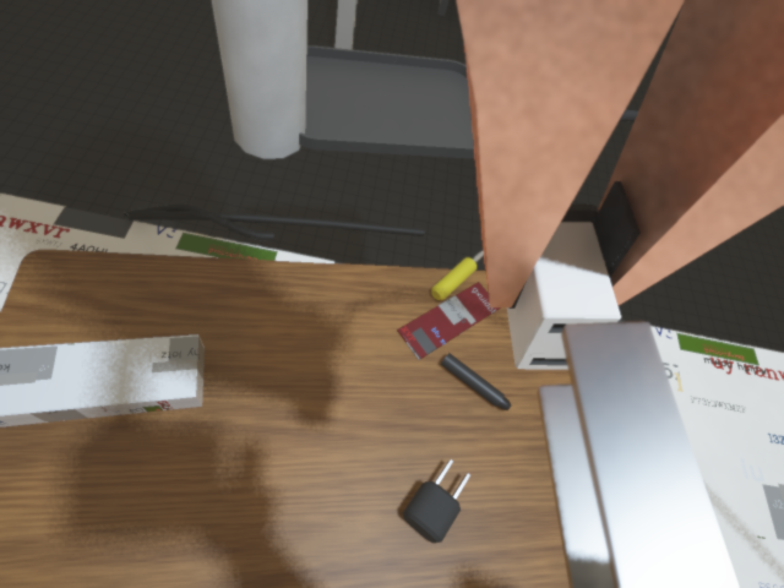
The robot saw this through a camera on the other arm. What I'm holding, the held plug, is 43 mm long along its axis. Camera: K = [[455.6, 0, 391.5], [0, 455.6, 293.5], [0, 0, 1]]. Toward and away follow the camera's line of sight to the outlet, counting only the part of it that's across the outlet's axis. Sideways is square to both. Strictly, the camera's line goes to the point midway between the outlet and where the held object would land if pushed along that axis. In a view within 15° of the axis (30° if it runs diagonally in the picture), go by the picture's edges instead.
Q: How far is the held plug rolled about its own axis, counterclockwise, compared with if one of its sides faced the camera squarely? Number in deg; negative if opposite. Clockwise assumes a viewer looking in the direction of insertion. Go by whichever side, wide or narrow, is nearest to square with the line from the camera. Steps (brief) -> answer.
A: Across its tip, its midline runs from x=548, y=360 to x=619, y=357
Square to the camera, that would run from x=548, y=364 to x=621, y=353
So it's rolled about 18° clockwise
Answer: -18
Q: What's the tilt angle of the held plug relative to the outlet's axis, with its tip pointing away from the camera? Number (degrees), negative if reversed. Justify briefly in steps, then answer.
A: If it were straight, the held plug would be seen about 67° from end-on
It's seen about 67° from end-on
Its tail end leans 67 - 67 = 0°
Answer: 0
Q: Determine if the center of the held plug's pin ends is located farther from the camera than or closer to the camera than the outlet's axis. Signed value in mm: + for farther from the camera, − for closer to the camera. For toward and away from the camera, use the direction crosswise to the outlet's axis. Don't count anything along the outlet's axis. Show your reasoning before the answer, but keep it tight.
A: Tip at x=583, y=359, outlet at x=563, y=346
Gap along the axis ≈ 18.1 mm
Pushed straight in, it lands at x=549, y=212
Its miss has a component of 128.3 px closer to the camera
Scale that way ≈ 3.64 px/mm
Offset = 128.3 / 3.64 = 35.2 mm
Answer: -35.2
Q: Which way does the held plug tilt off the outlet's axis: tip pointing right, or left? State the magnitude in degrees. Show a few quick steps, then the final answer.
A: Tip at x=583, y=359
10 mm back along its center line: x=610, y=474
If it were straight, that would be at x=610, y=474
The difference has a component of 0.0 px left
At about 13.69 px/mm, that's 0.0 / 13.69 = 0.0 mm
Its tail end leans asin(0.0 / 10) = 0° that way
Answer: 0°
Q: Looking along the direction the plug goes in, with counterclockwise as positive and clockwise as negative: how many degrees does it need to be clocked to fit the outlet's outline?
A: -6°
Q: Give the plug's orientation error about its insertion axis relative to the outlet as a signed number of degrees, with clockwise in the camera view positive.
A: -6°
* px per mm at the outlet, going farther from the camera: 2.5
